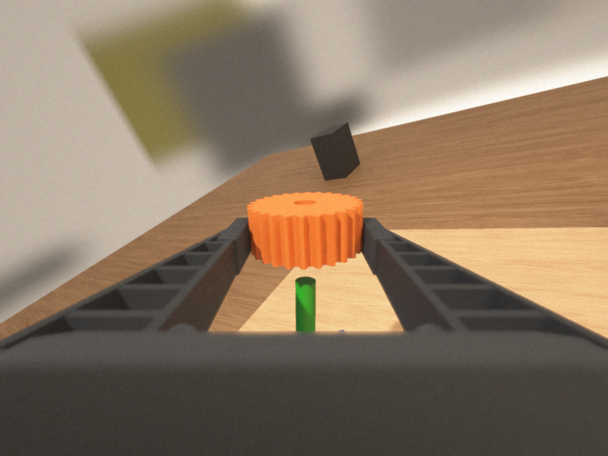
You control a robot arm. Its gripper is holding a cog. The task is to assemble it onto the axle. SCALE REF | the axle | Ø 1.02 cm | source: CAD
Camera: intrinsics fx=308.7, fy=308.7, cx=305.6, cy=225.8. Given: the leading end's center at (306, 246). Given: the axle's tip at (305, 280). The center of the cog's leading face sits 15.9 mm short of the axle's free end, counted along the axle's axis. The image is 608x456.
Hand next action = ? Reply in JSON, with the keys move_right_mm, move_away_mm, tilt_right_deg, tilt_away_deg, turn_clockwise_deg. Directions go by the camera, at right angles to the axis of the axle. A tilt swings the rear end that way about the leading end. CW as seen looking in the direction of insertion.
{"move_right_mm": -0.5, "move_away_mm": -4.7, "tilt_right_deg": 2, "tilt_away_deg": 2, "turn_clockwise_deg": 0}
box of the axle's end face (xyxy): [295, 276, 315, 285]
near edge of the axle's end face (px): (305, 285)
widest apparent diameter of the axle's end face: 21 px
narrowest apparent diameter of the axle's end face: 9 px
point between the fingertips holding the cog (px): (306, 232)
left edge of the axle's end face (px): (295, 280)
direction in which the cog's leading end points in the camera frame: [0.04, 0.96, 0.28]
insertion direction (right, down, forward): [0.00, 0.97, 0.25]
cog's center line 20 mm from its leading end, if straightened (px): (306, 206)
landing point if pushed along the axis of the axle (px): (306, 276)
